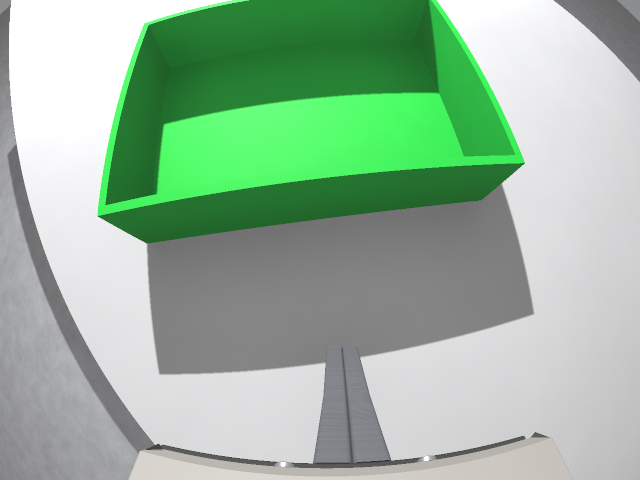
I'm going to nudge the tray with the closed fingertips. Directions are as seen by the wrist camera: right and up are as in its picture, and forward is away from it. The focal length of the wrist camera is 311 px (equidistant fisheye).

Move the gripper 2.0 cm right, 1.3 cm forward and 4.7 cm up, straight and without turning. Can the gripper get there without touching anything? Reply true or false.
true

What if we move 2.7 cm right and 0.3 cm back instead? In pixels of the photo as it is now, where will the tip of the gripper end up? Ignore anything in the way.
(408, 353)

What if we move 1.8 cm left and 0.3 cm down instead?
(296, 360)
